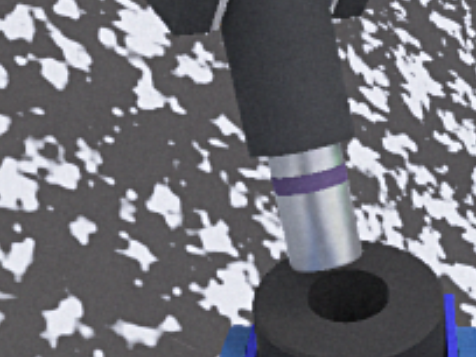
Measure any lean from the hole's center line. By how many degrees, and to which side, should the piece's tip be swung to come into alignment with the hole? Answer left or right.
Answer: 8 degrees, left

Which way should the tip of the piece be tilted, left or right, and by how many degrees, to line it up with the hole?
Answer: Left, 8 degrees

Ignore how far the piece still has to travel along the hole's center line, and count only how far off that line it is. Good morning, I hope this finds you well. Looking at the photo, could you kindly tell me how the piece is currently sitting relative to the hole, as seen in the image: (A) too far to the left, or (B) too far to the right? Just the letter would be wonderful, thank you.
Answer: A

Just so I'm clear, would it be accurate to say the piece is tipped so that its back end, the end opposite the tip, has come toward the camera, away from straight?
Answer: No

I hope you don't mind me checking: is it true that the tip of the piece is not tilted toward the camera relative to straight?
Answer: No

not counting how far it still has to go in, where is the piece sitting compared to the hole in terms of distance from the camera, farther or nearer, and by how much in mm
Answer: farther, 1.9 mm
